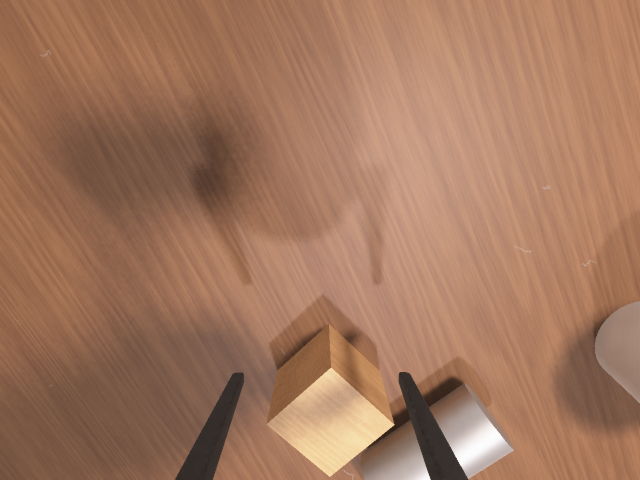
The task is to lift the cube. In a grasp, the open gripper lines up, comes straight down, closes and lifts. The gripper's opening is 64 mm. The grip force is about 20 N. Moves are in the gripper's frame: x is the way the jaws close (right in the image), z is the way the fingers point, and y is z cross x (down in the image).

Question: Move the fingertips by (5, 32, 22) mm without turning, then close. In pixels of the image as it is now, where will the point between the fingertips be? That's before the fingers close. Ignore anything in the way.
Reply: (331, 407)

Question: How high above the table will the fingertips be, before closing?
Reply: 31 mm

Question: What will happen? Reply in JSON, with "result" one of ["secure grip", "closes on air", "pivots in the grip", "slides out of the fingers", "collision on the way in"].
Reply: {"result": "secure grip"}
